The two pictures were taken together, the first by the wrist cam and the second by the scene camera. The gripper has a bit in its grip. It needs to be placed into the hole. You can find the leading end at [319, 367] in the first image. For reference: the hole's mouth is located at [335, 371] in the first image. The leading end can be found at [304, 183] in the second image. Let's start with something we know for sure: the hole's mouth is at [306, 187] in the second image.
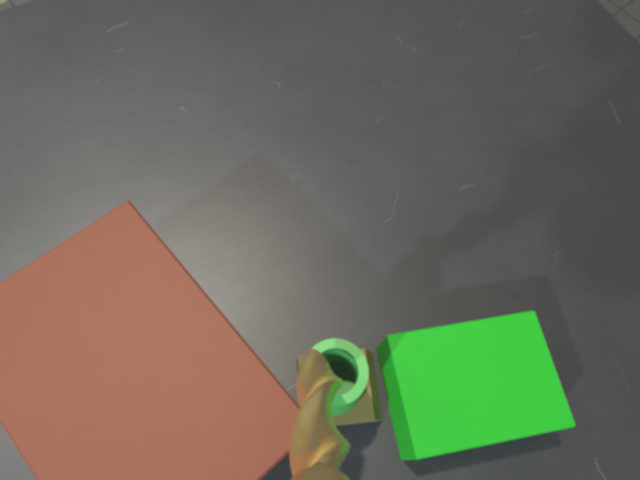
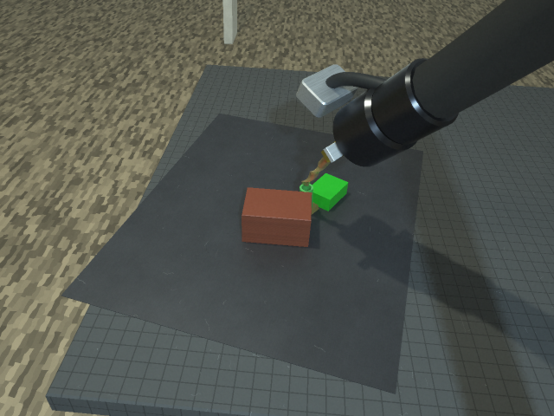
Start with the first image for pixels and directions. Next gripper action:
Tilt the bit's tail end 31 degrees toward the top of the picture, pivoting on its leading end. Move the bit 3.9 mm to the right. Then guide it straight in.
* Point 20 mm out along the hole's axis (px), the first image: [335, 358]
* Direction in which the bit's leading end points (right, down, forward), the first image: [0.00, -0.13, 0.99]
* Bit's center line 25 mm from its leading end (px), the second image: [312, 175]
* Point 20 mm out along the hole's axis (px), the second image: [306, 175]
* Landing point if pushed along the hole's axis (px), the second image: [304, 189]
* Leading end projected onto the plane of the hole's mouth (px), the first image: [320, 373]
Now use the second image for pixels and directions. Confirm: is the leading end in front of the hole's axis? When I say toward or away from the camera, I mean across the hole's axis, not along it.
Yes
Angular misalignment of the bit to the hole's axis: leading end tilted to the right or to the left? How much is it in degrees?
23 degrees left
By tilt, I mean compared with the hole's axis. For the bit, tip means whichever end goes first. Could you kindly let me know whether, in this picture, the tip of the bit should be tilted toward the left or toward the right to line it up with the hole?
The tip should be tilted toward the right.
